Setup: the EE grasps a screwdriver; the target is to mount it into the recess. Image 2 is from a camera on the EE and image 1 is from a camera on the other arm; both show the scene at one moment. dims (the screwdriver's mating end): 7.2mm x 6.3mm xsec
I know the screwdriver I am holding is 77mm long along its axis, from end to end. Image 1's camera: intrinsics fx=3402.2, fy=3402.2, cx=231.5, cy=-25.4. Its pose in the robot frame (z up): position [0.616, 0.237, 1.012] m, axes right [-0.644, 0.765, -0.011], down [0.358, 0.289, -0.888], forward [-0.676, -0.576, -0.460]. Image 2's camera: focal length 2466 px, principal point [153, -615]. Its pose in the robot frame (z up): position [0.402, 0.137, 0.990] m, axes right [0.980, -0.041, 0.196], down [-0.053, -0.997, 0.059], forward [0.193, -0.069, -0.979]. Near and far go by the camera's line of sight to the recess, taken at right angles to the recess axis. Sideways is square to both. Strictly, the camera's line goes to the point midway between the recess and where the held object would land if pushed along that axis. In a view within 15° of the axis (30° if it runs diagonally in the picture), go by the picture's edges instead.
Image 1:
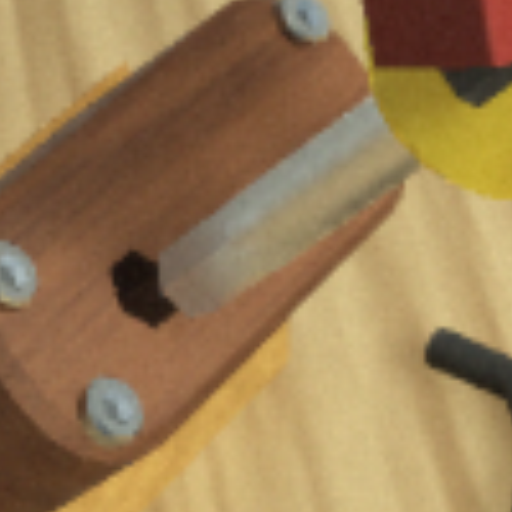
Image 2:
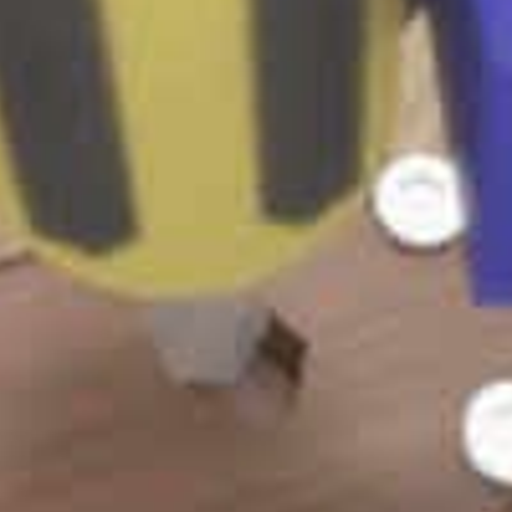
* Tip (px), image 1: [184, 284]
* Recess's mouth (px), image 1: [143, 289]
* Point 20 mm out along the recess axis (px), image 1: [289, 191]
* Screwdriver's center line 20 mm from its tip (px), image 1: [333, 177]
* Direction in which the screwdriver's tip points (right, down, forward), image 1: [-0.62, 0.50, 0.60]
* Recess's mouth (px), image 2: [247, 363]
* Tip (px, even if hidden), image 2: [205, 327]
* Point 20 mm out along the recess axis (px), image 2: [248, 226]
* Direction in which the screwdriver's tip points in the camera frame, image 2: [0.06, 0.63, 0.78]
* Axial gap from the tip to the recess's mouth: 2.3 mm
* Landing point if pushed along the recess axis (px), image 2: [206, 342]
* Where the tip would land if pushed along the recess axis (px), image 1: [168, 295]

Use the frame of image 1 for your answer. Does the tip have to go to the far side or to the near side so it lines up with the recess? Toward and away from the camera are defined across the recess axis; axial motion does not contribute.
Near side

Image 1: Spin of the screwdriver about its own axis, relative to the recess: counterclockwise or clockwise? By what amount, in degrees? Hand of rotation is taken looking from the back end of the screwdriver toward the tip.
17.2° clockwise

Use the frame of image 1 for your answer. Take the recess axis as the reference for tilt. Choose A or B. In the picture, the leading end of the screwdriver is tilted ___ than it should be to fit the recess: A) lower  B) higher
A

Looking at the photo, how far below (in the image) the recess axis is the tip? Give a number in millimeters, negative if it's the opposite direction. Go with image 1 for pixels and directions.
1.6

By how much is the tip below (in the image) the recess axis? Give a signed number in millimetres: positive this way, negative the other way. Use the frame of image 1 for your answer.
1.6

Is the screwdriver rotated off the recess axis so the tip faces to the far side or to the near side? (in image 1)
Near side

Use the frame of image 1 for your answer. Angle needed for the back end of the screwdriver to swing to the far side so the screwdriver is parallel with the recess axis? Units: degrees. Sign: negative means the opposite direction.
-2.2

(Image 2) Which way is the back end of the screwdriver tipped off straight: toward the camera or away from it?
The back end is tipped toward the camera.

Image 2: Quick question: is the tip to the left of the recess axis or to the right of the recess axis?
Left

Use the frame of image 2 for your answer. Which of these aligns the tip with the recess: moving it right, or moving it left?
Right
